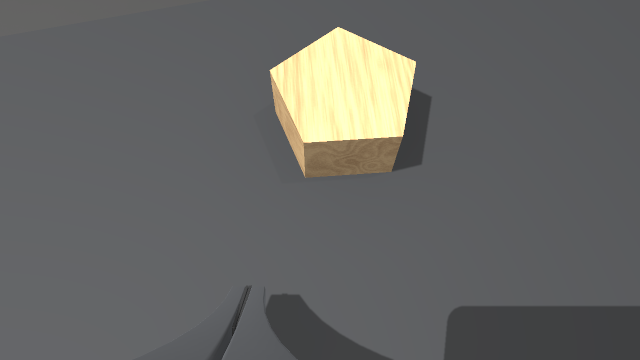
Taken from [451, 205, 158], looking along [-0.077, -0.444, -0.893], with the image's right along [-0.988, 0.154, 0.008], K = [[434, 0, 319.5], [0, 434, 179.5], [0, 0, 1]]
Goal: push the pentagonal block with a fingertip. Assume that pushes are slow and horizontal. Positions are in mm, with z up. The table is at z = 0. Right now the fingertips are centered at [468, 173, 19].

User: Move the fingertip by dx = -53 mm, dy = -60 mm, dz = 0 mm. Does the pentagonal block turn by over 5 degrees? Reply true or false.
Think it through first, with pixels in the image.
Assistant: The push goes from [249, 295] to [374, 118].
In the image, it goes mostly up.
The center of mass is at [344, 106]. Projected to the push's height, it's at [344, 97].
The push's line passes right of the center of mass.
Pushing up, right of the center of mass, turns it counterclockwise.
Answer: true
